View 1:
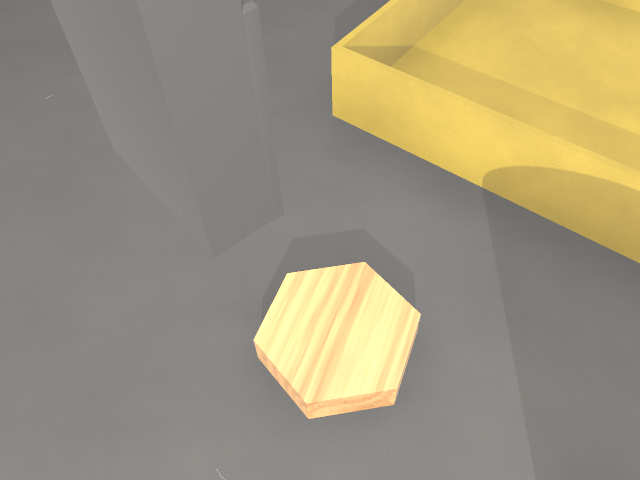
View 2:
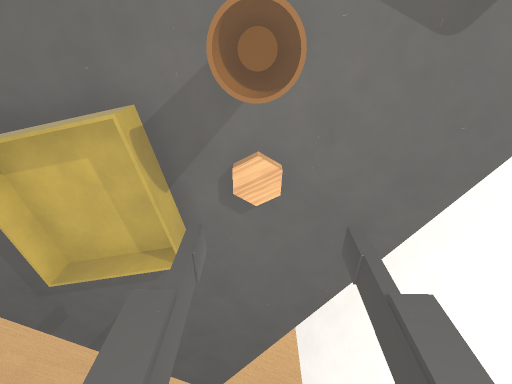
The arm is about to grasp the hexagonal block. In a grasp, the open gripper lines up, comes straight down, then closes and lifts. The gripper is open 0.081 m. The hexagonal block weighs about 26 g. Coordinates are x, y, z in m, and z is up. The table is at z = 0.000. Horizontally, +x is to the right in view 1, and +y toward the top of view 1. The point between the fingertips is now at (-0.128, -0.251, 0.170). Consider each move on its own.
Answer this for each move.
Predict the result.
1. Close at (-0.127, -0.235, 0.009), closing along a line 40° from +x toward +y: It slips out as the fingers close.
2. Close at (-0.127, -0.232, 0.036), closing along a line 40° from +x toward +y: The fingers miss it, and close on air.
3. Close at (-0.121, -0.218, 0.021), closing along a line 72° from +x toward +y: The fingers miss it, and close on air.
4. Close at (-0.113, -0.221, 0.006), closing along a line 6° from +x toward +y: A finger hits the hexagonal block on the way in.
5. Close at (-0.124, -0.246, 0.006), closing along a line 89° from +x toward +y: A finger hits the hexagonal block on the way in.
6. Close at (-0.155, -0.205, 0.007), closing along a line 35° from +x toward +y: It's held firmly, and lifts cleanly.
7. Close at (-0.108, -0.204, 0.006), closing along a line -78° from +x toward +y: It slips out as the fingers close.
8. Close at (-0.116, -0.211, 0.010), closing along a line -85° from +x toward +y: It slips out as the fingers close.
